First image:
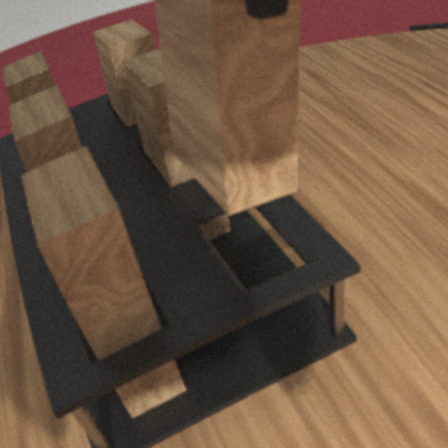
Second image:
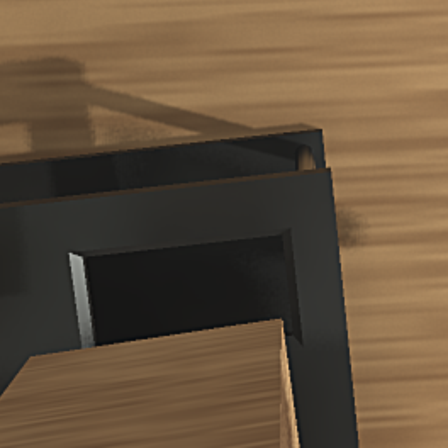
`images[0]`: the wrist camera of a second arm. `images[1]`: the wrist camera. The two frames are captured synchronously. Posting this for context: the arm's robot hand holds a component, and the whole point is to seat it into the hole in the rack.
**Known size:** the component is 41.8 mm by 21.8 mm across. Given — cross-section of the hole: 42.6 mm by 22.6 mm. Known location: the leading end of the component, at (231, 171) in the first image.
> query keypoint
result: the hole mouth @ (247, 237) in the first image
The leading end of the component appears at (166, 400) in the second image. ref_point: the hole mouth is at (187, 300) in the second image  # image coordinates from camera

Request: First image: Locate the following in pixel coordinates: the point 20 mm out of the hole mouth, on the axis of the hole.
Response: (241, 189)

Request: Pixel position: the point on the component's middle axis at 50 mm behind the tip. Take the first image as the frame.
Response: (221, 15)

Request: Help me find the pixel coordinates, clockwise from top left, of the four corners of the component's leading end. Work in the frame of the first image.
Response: (174, 155), (234, 136), (297, 191), (229, 215)

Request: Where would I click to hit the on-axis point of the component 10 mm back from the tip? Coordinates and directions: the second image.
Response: (153, 441)

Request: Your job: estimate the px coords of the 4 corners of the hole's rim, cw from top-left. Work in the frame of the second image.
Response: (79, 260), (282, 237), (293, 339), (93, 363)

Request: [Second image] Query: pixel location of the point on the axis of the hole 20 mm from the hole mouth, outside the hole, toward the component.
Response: (169, 356)

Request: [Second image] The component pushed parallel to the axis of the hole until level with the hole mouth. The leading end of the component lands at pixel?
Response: (192, 311)

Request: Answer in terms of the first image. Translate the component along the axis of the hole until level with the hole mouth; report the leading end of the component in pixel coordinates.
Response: (242, 240)

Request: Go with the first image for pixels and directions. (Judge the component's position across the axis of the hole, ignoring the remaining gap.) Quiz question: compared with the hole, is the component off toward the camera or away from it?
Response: Toward it

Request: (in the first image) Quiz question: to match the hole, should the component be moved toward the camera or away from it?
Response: Away from it

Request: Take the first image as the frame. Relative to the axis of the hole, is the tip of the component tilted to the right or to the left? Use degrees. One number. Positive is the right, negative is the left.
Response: -3

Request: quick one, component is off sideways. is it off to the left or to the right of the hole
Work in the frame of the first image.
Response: to the left

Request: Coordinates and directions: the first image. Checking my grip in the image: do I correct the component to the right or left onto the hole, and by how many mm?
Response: Right, 2 mm

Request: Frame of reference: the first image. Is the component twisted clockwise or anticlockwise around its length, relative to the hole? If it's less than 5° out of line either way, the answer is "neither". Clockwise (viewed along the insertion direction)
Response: neither

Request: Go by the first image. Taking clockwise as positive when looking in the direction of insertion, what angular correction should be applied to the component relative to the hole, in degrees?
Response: 2°
